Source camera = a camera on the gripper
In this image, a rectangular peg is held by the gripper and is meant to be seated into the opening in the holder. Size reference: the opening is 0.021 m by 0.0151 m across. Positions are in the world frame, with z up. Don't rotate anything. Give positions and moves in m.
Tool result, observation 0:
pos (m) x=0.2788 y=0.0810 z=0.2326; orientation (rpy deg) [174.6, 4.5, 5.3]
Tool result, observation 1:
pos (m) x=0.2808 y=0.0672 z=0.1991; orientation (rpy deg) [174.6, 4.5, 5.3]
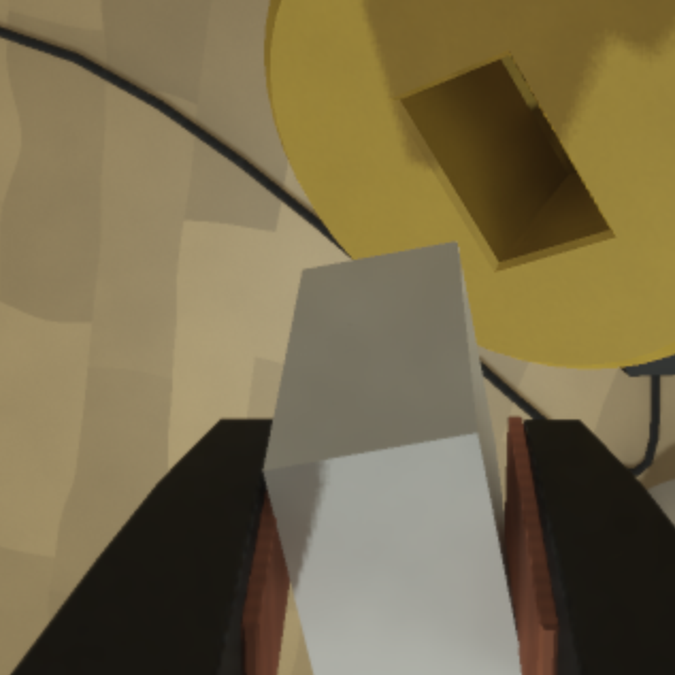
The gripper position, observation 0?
x=0.2788 y=0.0810 z=0.2326
